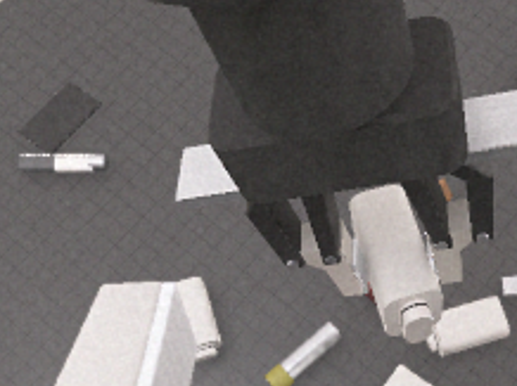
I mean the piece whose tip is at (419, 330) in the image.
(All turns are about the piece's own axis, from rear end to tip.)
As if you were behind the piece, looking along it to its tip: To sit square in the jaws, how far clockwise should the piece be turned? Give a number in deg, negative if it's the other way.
10
